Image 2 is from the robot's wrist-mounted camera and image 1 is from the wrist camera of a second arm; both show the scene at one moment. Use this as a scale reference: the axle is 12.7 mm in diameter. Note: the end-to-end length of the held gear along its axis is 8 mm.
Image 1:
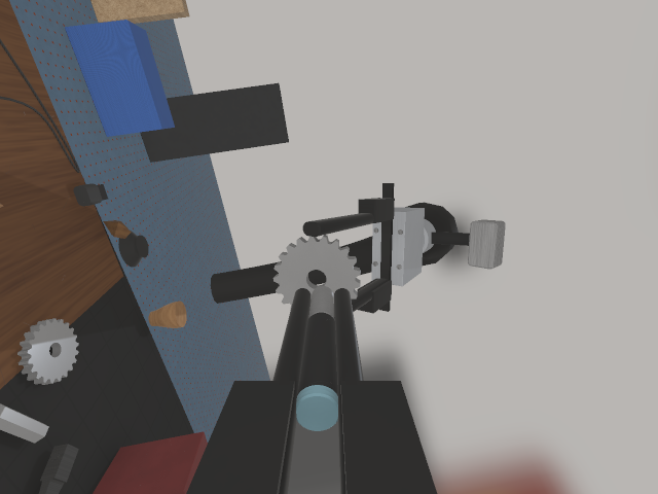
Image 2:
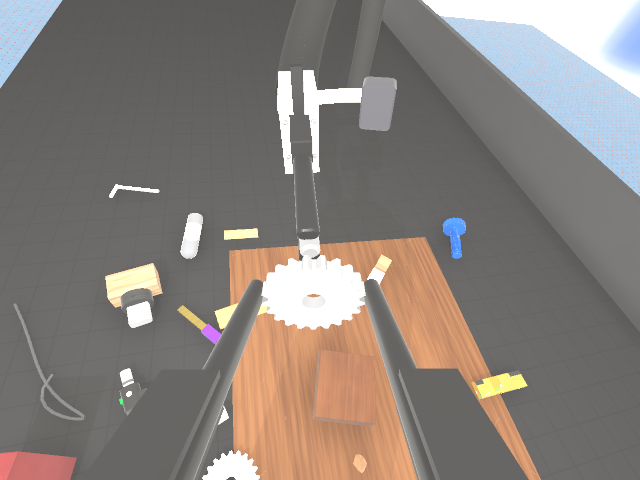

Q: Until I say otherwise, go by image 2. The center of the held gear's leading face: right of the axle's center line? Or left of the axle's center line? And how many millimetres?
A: 0.2 mm right
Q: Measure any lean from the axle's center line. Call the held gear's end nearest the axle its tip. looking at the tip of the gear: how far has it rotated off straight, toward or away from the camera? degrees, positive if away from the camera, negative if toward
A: +5°
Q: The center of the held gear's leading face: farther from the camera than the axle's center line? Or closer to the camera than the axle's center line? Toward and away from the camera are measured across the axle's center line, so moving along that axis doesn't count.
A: farther
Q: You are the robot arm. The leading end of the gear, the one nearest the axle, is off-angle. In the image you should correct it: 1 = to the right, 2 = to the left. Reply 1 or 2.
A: 2
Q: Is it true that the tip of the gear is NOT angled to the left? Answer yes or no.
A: yes
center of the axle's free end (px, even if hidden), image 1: [322, 294]
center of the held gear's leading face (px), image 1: [316, 279]
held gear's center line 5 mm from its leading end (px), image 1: [317, 277]
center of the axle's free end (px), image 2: [310, 253]
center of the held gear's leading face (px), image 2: [313, 290]
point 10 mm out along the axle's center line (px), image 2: [311, 266]
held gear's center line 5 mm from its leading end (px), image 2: [313, 297]
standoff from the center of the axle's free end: 23.7 mm
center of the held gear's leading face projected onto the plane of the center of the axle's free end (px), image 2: [311, 258]
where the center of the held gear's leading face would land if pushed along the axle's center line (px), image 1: [314, 294]
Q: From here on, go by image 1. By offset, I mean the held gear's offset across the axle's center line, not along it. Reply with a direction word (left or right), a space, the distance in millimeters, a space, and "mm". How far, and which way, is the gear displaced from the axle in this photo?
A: left 4.6 mm
